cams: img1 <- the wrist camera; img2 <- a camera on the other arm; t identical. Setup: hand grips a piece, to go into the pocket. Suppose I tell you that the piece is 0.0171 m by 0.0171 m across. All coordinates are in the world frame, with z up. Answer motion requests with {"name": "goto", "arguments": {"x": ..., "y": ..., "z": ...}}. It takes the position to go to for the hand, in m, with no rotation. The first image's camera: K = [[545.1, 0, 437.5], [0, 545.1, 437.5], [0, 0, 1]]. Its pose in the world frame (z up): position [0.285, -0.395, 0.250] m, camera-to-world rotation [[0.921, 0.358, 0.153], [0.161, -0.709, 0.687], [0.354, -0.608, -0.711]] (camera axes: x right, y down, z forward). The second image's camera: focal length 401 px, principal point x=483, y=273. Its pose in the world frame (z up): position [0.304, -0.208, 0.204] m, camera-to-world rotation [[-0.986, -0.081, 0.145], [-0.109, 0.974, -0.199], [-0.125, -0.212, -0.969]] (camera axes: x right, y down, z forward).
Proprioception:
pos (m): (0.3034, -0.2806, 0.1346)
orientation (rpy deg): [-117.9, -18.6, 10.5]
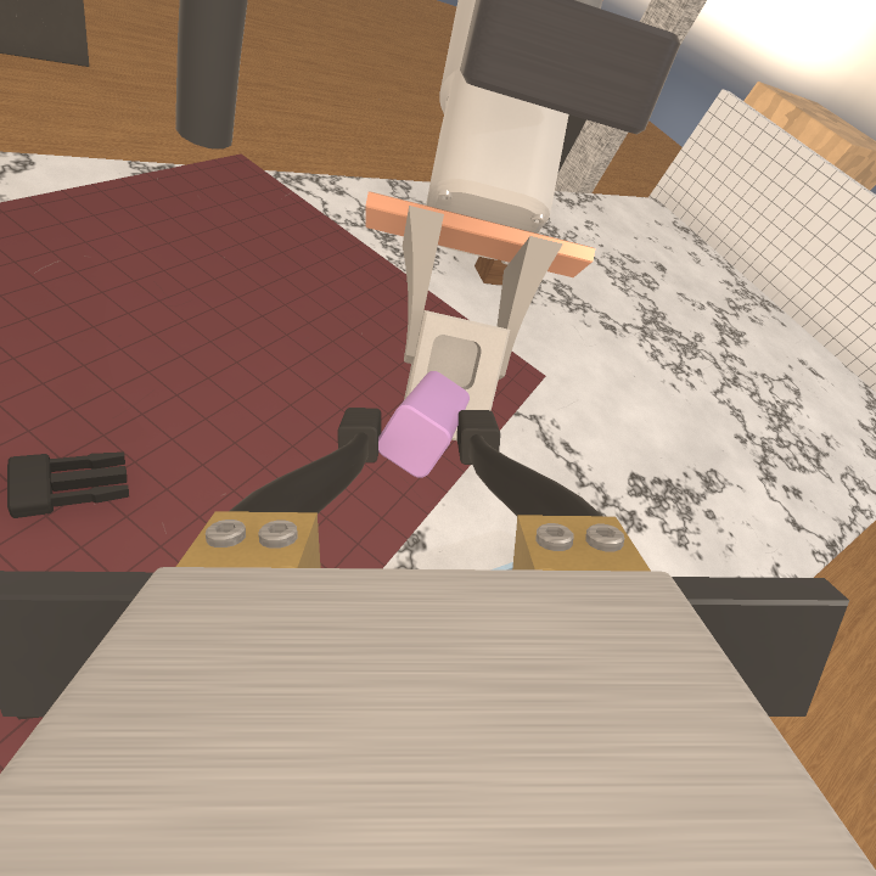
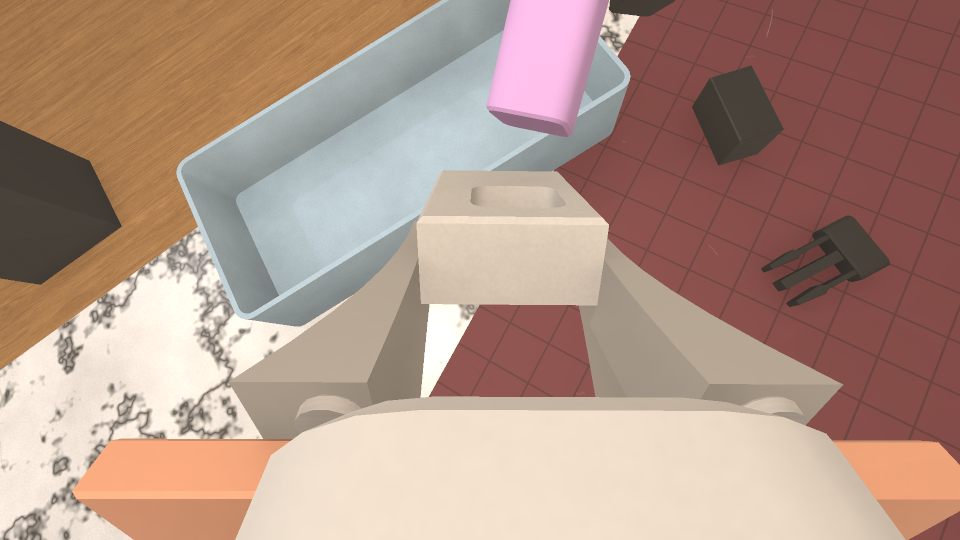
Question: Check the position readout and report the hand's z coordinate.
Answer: 0.1346

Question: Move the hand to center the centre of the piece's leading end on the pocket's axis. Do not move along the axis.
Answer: {"name": "goto", "arguments": {"x": 0.3047, "y": -0.2726, "z": 0.1455}}
